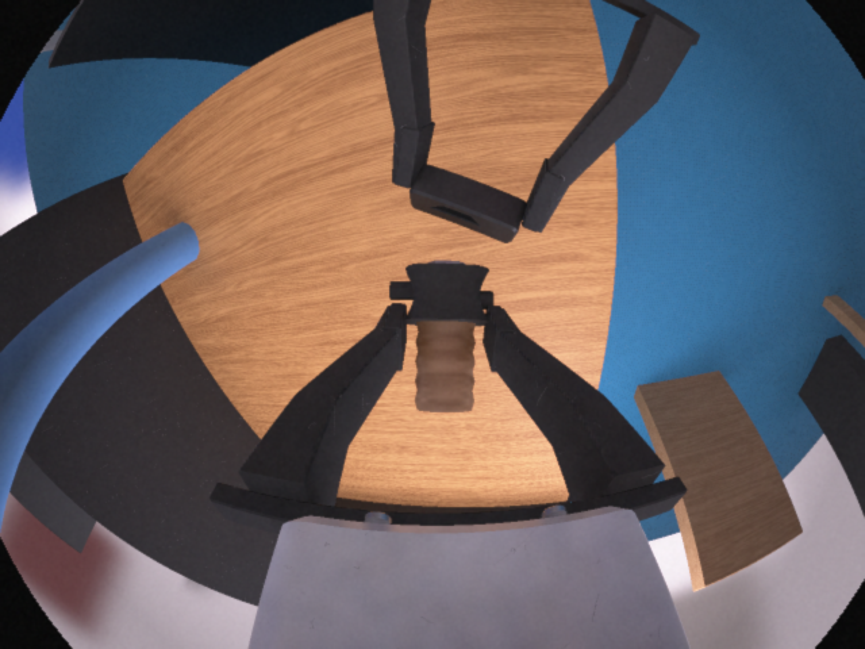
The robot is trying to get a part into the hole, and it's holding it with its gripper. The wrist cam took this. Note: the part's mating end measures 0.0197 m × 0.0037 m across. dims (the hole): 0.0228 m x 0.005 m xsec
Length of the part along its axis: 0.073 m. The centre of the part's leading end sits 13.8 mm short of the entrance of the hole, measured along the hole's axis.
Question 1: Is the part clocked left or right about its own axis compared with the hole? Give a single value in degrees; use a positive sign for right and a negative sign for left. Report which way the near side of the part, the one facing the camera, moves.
0.0
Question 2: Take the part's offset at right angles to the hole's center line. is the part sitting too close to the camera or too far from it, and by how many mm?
too far from the camera, 25.5 mm
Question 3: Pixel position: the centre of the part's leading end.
[447, 261]
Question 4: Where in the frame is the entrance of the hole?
[455, 214]
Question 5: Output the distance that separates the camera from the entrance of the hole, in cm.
13.6 cm
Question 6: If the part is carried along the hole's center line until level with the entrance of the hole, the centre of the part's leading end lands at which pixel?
[456, 238]
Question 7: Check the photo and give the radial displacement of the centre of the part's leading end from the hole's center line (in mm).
26.0 mm
